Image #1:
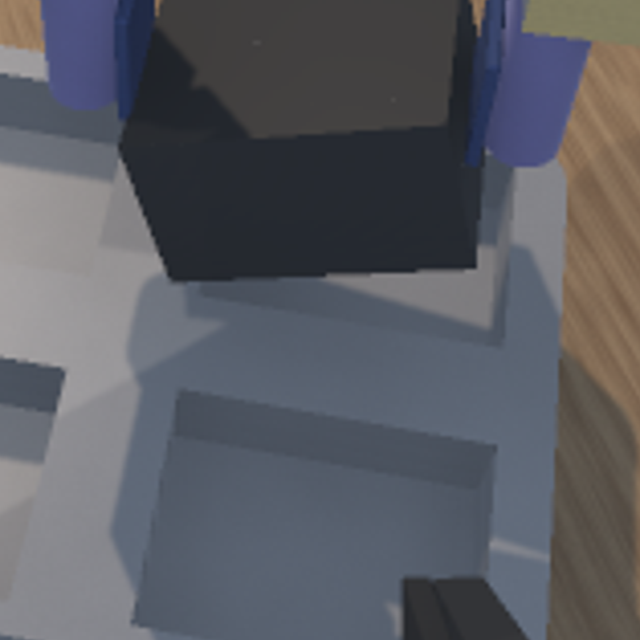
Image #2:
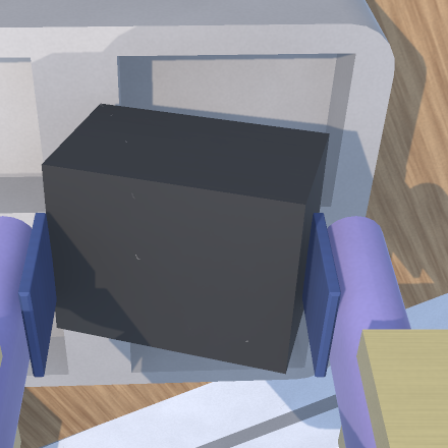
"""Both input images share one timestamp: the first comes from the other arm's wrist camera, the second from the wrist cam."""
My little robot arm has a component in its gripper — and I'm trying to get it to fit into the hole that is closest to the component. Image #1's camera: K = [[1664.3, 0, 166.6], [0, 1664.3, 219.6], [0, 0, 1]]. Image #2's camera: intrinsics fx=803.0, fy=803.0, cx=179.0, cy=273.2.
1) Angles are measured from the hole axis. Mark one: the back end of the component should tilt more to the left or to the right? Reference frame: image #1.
right

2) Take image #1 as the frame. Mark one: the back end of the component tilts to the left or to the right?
left

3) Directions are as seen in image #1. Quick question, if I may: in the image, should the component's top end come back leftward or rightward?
It should come back 19.4° rightward.

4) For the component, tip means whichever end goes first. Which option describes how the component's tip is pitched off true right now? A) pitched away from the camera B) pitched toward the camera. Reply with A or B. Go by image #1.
B

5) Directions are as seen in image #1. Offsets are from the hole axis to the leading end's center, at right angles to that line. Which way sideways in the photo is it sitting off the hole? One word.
left

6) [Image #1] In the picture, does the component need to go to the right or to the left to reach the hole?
It needs to go to the right.

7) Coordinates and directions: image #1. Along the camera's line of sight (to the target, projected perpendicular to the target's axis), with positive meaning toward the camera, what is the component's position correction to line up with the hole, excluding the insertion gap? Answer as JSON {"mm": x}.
{"mm": -6.5}
